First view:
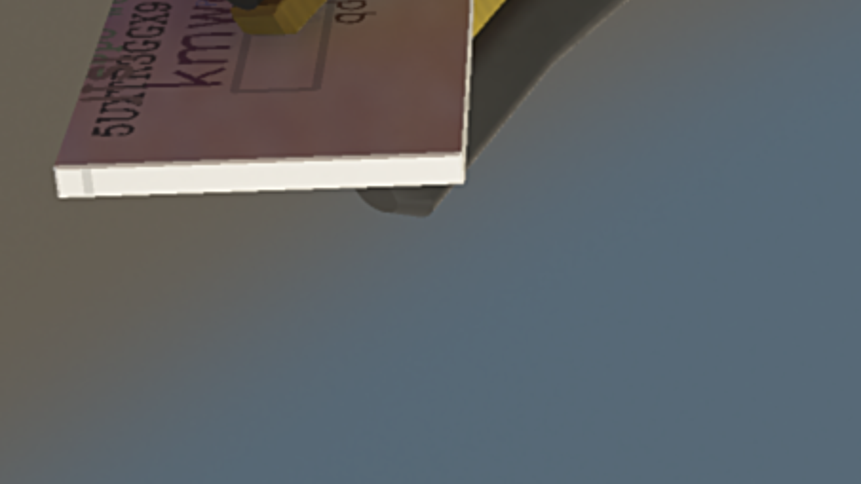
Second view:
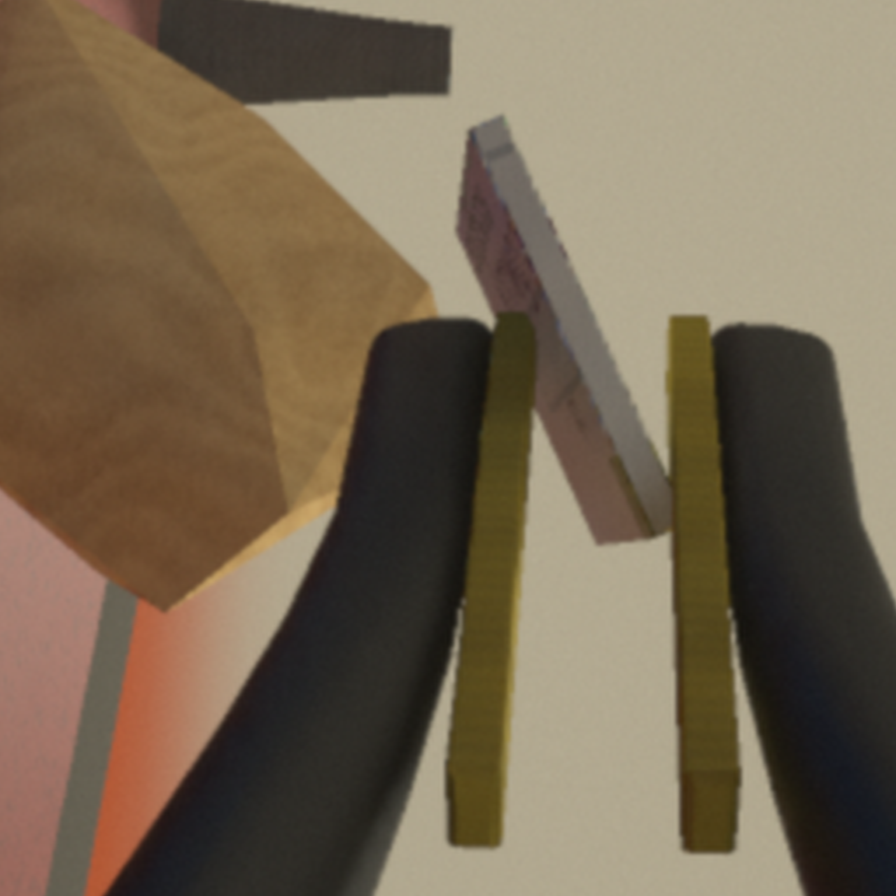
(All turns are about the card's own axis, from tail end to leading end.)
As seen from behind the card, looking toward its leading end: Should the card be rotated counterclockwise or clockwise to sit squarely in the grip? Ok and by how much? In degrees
25.7° clockwise
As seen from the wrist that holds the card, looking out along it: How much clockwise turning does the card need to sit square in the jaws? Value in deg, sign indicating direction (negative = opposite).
25.7
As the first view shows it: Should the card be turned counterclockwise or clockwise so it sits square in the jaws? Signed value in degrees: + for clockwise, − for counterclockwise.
-25.7
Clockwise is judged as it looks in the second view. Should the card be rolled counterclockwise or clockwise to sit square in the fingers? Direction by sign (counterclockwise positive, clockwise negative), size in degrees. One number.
-25.7
